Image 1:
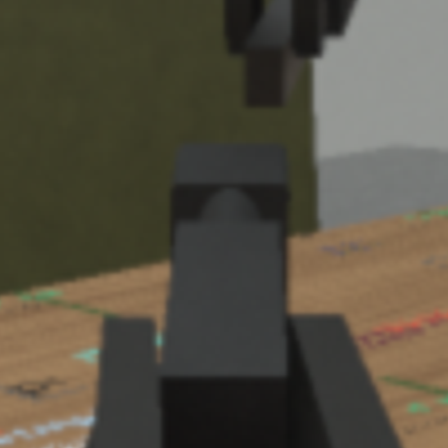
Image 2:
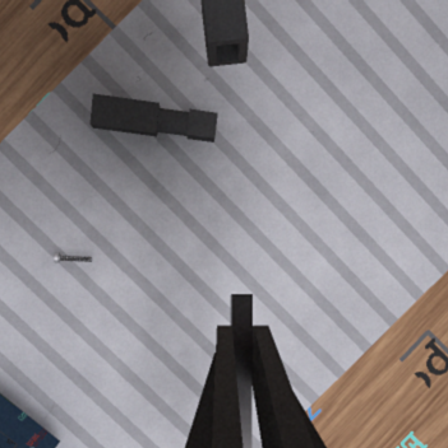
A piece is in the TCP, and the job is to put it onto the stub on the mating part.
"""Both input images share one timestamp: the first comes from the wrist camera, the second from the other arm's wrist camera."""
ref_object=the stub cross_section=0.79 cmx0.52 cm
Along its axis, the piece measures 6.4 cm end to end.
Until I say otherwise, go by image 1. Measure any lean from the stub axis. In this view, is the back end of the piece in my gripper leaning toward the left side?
No
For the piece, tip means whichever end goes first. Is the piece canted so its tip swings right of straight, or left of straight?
Left
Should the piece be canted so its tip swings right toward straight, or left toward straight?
Right
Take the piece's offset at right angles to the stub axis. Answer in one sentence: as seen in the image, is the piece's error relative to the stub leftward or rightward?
Its error is rightward.
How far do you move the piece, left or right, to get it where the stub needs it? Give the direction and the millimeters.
3.8 mm left
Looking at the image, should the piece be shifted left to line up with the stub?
Yes
